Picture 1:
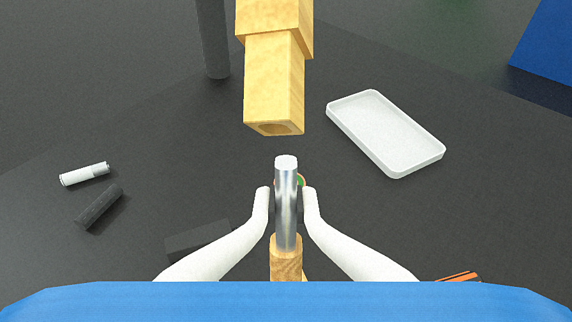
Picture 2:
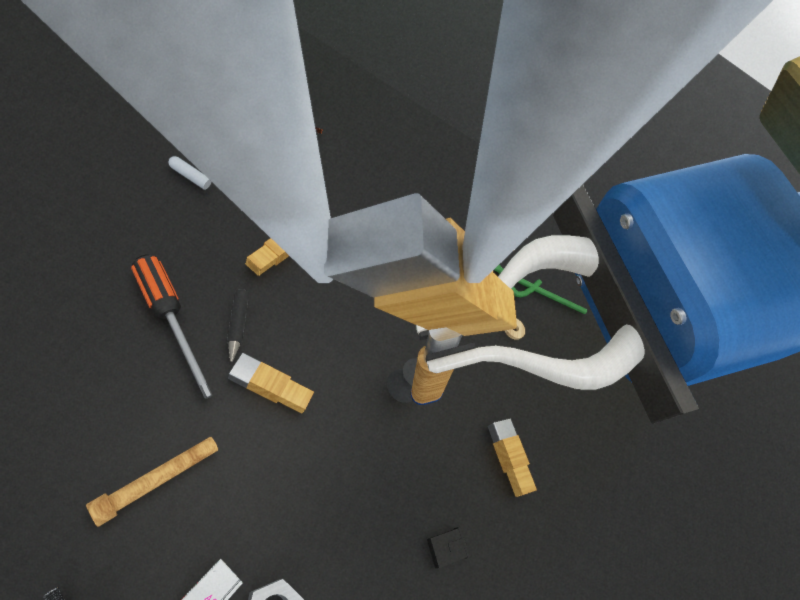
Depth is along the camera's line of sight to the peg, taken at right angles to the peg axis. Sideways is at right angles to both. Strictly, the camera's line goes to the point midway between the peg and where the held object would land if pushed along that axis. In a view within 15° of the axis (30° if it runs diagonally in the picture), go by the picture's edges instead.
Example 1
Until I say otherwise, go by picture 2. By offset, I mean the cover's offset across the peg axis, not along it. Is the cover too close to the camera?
No.
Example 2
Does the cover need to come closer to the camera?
Yes.
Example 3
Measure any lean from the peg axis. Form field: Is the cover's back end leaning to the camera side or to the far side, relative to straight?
The back end leans 20° to the camera side.
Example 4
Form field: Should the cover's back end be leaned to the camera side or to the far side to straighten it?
The back end should be leaned 20° to the far side.
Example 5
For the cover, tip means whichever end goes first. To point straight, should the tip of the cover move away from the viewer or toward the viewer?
toward
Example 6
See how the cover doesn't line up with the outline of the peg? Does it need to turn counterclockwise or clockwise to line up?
counterclockwise
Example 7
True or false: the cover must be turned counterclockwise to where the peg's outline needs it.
True
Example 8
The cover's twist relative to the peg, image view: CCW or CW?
CW
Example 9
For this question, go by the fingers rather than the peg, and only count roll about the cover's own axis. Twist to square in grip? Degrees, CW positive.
+2°
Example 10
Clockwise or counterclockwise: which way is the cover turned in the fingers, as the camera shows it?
counterclockwise
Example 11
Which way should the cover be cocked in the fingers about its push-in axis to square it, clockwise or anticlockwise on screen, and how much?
clockwise, 2°
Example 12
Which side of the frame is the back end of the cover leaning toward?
Left
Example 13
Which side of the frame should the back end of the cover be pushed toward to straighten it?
Right
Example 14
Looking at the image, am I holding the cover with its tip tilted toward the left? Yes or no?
No
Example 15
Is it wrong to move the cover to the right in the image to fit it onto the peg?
Yes
